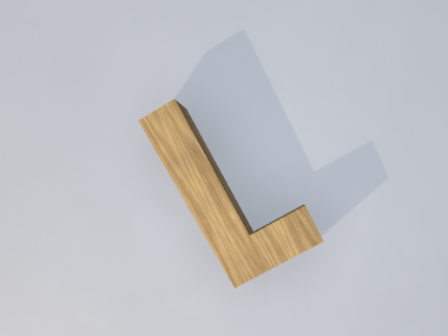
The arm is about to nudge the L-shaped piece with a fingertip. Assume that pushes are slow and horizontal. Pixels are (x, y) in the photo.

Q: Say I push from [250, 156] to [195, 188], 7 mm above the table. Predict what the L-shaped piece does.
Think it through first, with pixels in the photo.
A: In the photo, it goes mostly left.
The center of mass is at [230, 208].
The push's line passes above the center of mass.
Pushing left, above the center of mass, turns it counterclockwise.
Answer: It slides, and turns counterclockwise by about 30° (seen from above).
